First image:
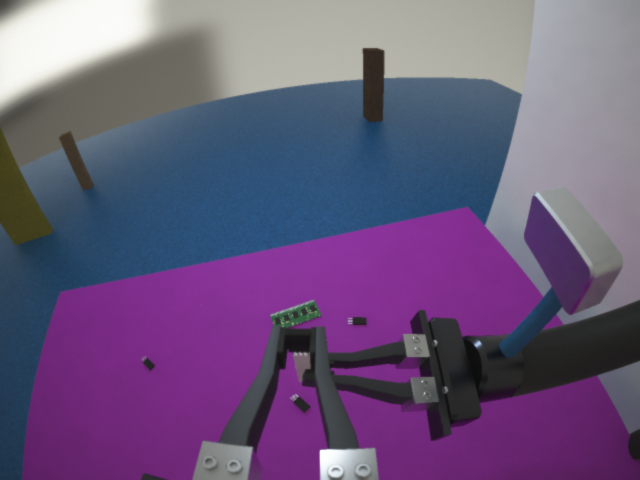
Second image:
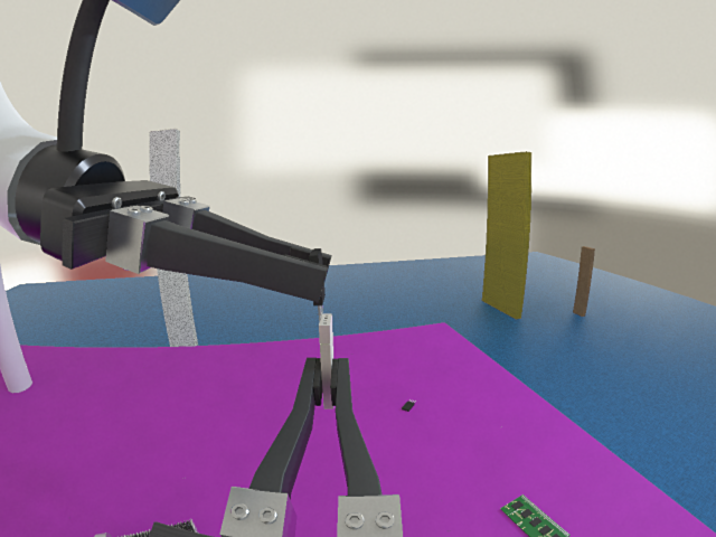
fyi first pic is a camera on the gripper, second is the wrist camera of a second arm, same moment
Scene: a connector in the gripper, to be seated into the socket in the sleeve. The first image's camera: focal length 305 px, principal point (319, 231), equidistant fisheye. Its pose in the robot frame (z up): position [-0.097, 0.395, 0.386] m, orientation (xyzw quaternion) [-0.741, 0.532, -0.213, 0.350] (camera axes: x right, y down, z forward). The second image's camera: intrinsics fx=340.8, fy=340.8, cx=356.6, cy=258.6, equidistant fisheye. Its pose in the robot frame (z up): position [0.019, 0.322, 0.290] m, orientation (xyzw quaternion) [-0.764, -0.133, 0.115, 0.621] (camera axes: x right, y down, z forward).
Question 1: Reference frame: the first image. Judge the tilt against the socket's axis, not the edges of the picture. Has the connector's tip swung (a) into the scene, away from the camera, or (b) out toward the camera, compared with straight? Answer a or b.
a
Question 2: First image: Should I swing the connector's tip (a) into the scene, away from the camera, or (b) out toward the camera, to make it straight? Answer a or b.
b
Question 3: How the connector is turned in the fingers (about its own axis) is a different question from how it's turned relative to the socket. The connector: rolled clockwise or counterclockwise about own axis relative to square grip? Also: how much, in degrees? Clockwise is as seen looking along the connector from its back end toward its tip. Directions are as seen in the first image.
0°
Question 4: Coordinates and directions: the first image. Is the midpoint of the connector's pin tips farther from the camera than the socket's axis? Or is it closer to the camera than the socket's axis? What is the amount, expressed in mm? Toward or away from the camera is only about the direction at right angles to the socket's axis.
1.6 mm closer
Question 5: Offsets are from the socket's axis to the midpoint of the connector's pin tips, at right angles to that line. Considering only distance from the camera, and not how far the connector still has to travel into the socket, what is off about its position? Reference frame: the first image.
It is too close to the camera
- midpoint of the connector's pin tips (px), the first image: (301, 354)
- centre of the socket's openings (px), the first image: (304, 351)
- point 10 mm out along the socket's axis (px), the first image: (302, 343)
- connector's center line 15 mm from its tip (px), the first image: (299, 342)
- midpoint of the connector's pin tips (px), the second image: (321, 316)
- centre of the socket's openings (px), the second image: (325, 319)
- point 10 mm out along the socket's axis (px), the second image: (324, 295)
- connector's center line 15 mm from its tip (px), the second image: (317, 280)
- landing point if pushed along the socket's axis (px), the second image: (321, 317)
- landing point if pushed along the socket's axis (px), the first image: (301, 355)
